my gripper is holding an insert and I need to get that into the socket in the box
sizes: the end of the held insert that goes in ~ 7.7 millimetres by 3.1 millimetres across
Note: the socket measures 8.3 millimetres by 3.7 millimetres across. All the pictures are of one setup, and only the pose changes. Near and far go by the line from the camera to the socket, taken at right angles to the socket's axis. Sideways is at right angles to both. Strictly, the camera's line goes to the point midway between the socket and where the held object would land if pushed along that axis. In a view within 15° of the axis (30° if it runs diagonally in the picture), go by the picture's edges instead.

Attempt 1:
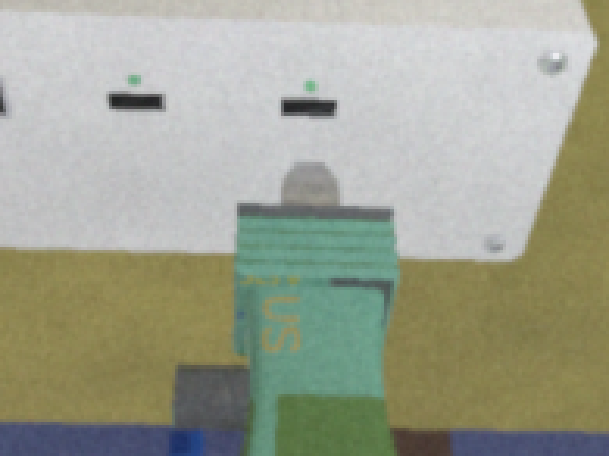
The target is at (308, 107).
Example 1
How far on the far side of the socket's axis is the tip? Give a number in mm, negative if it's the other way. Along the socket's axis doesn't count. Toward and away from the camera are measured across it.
0
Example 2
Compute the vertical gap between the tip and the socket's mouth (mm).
11

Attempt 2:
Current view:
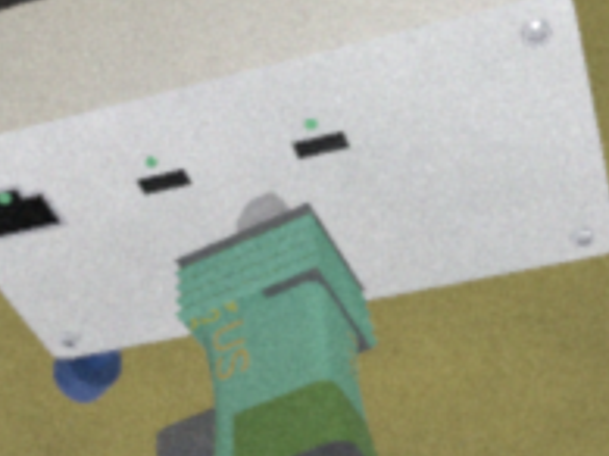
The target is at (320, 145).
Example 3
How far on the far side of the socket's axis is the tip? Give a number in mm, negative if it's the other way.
3
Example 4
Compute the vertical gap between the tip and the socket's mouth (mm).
9

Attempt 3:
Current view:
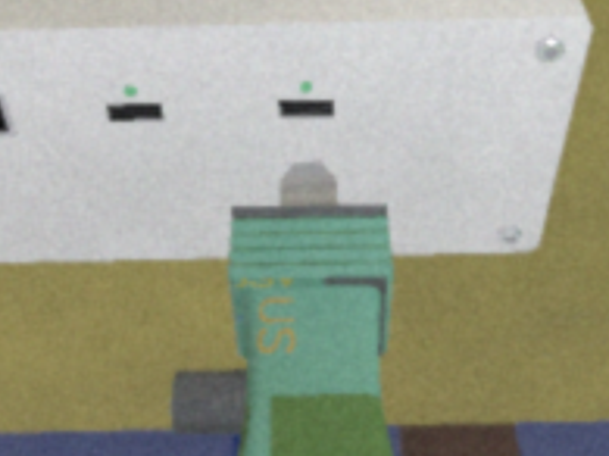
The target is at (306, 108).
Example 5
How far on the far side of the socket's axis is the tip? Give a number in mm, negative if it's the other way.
0
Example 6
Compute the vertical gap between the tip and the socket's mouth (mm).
11

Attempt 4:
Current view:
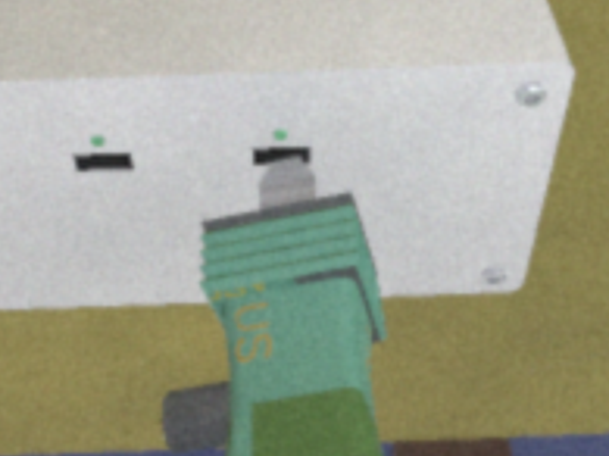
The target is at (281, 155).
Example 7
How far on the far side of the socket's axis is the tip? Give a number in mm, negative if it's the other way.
-3
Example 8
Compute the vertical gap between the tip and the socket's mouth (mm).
4

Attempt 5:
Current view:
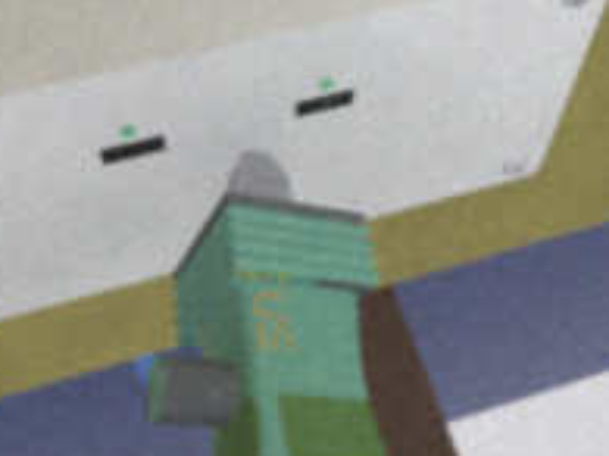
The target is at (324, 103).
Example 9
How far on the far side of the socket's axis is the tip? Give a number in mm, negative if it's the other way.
5
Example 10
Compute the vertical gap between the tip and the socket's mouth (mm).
1

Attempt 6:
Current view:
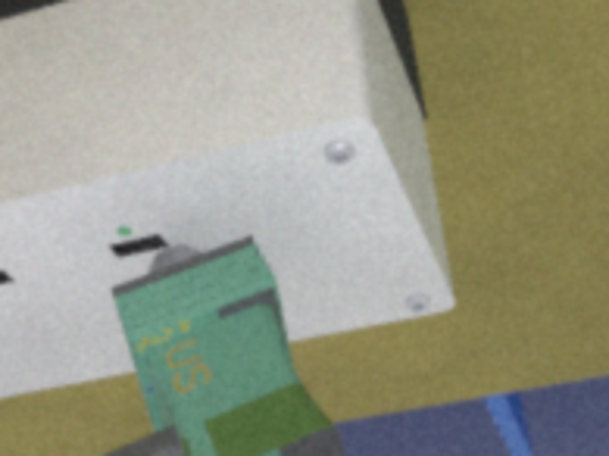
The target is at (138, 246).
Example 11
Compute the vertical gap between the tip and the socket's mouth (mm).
1

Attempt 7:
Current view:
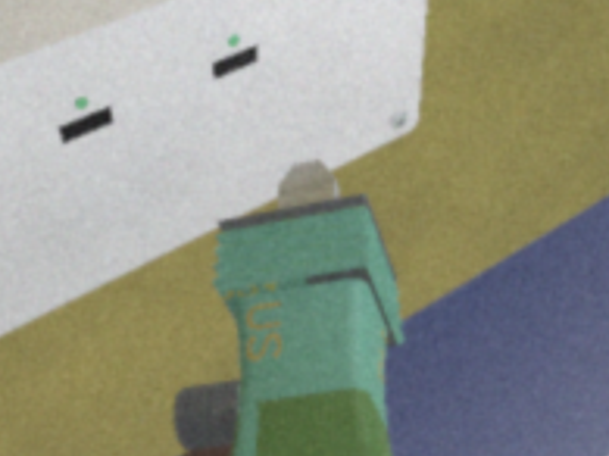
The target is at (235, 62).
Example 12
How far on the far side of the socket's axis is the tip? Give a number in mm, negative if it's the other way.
-3
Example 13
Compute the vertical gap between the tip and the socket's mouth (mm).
27

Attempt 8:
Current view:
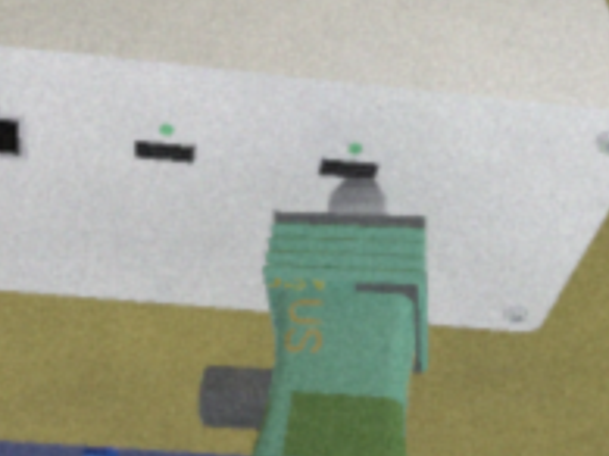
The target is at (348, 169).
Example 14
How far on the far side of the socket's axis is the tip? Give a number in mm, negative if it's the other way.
2
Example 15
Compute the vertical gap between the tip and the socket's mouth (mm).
0
